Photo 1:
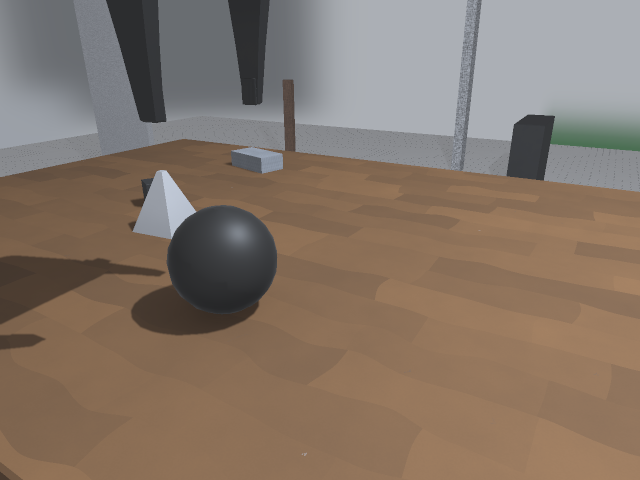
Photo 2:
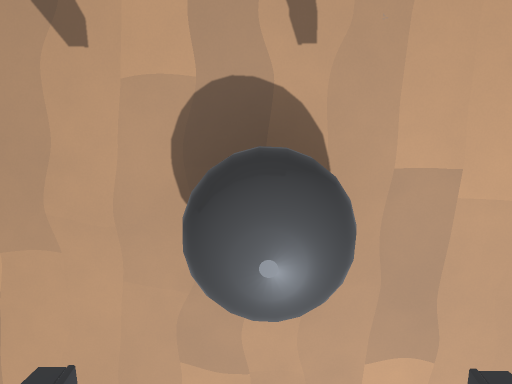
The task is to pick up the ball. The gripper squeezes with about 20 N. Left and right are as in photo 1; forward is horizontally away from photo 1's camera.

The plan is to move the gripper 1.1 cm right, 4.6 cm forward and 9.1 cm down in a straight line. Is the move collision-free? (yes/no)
no
